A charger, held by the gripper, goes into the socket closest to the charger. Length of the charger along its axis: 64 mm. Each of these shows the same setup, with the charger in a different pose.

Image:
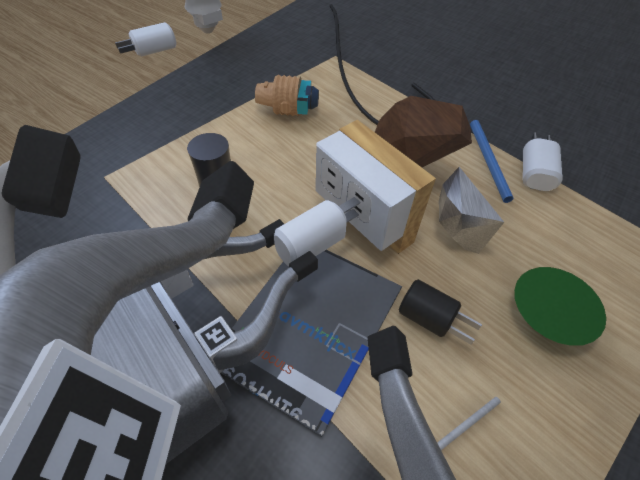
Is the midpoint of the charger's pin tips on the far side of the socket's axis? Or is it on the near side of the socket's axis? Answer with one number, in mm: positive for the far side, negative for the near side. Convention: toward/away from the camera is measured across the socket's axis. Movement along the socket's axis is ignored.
2.5
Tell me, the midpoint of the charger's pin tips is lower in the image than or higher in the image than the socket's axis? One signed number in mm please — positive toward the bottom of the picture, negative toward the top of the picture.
1.4
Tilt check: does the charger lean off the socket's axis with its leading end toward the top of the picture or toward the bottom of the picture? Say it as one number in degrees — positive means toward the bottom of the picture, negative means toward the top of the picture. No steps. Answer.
0.8
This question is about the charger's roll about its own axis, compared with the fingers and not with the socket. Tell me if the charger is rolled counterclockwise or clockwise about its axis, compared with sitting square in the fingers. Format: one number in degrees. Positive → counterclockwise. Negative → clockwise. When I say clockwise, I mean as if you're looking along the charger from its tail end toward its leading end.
0.0
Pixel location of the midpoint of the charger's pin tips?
(357, 206)

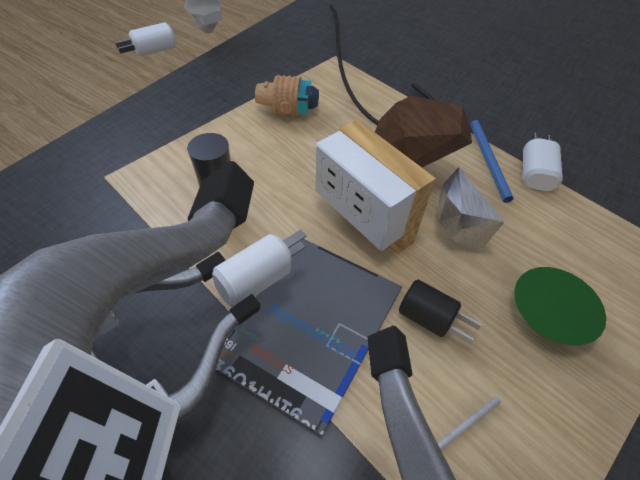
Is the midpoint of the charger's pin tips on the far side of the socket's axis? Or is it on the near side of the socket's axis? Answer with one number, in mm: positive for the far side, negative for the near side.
5.6
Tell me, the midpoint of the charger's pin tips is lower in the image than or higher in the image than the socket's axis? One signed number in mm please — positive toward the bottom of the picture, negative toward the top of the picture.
0.6
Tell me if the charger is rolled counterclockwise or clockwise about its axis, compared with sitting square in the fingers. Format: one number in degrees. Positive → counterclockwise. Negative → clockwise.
9.8
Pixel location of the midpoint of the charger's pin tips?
(303, 238)

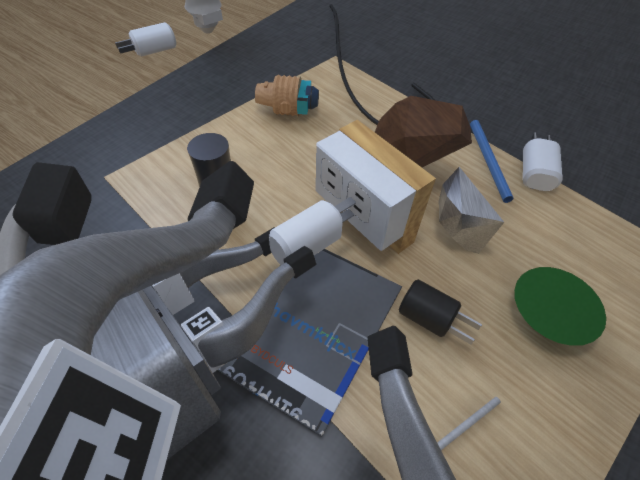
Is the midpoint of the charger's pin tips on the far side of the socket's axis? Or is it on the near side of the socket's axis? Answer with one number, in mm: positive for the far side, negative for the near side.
0.3
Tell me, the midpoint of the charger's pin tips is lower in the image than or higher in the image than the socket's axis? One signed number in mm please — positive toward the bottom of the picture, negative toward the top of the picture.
-0.2
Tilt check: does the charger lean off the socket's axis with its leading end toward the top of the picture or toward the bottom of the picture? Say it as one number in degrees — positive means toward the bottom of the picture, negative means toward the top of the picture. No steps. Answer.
0.1
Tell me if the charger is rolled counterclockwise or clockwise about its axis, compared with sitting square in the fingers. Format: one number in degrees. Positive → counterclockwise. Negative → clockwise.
-24.0
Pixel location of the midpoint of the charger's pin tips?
(352, 206)

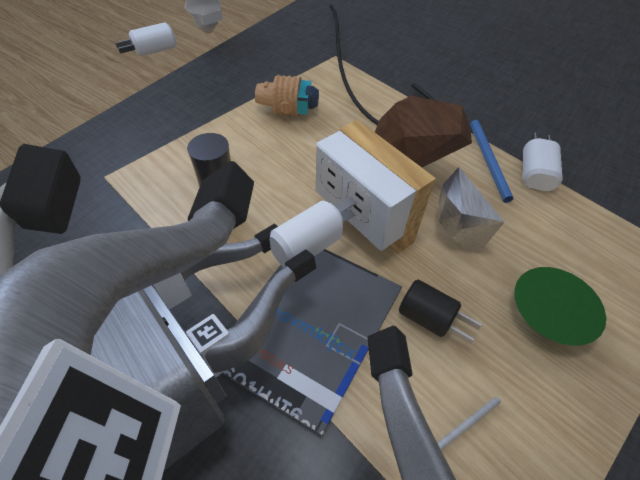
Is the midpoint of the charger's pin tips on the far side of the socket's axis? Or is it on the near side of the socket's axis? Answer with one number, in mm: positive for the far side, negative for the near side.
0.0
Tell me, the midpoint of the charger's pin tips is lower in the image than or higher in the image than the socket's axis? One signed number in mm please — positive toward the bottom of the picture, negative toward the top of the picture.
0.0
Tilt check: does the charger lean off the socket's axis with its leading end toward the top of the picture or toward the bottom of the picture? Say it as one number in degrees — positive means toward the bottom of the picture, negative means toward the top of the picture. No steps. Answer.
-0.1
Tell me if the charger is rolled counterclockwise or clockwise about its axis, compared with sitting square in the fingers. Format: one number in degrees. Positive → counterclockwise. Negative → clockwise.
-13.2
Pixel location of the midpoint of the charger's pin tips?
(353, 206)

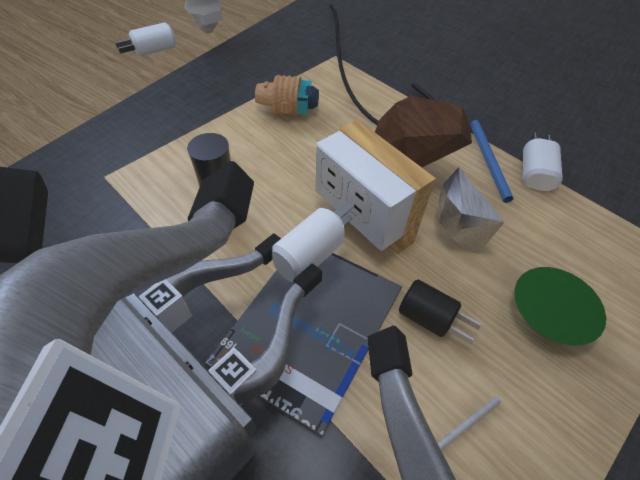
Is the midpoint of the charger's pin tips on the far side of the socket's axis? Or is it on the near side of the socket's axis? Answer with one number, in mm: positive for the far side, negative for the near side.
-4.1
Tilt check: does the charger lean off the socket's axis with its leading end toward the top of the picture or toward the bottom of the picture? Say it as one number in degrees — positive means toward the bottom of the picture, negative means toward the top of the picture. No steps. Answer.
-7.1
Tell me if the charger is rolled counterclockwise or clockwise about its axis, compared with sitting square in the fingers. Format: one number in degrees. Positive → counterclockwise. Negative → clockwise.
0.0
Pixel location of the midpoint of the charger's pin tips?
(350, 209)

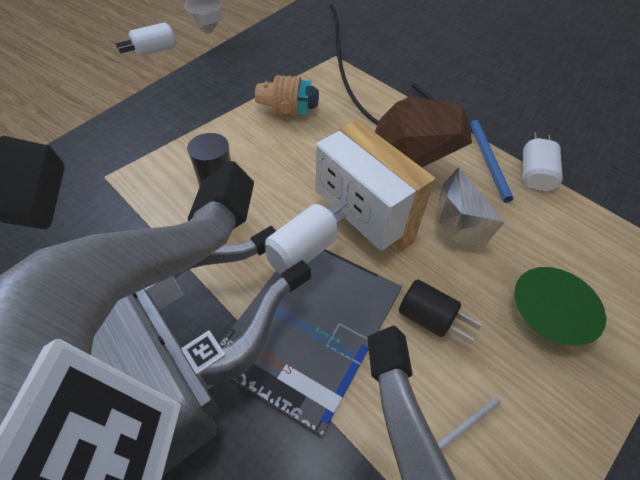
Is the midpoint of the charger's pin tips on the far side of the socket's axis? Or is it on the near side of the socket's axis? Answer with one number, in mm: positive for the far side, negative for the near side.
1.3
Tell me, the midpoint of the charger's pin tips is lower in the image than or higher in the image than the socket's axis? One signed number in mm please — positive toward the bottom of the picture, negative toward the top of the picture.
-2.5
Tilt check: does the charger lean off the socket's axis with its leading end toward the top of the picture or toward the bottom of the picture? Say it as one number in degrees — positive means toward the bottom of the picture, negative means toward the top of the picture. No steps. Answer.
-5.0
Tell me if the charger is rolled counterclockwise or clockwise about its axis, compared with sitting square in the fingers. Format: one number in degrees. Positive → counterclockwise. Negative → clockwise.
0.1
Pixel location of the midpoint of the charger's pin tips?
(344, 207)

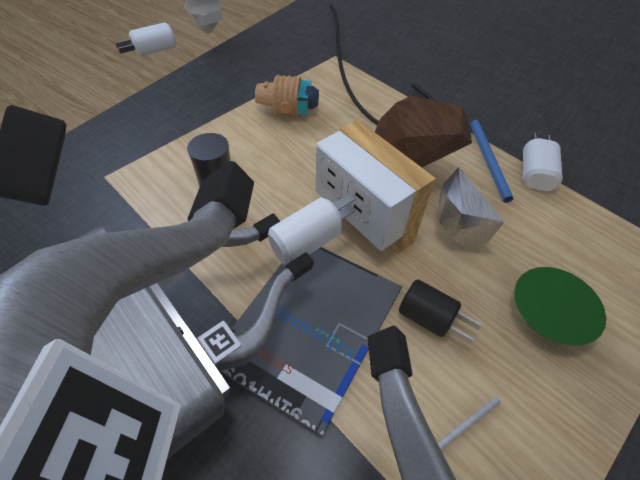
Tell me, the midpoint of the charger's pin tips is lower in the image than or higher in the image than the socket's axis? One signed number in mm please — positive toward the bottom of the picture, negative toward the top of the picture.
-2.3
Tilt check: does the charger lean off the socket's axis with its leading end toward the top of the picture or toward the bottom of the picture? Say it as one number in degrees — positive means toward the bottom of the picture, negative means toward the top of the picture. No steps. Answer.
0.0
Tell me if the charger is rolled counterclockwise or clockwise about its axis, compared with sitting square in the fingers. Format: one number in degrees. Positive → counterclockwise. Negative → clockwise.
12.2
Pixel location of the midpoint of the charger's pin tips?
(353, 202)

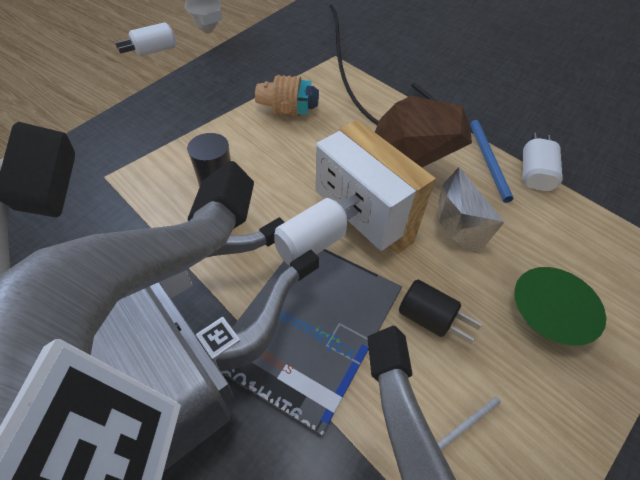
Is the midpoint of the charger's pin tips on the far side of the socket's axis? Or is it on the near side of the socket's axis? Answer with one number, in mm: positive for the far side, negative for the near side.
0.0
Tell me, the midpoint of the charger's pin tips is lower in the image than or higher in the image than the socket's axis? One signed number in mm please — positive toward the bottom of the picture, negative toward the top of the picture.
0.0
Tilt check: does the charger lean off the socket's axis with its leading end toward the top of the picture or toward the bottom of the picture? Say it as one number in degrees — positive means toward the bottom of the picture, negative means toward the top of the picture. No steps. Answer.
0.0
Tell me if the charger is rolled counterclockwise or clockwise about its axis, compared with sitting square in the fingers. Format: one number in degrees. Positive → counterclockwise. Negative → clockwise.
0.0
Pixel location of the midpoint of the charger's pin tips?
(357, 203)
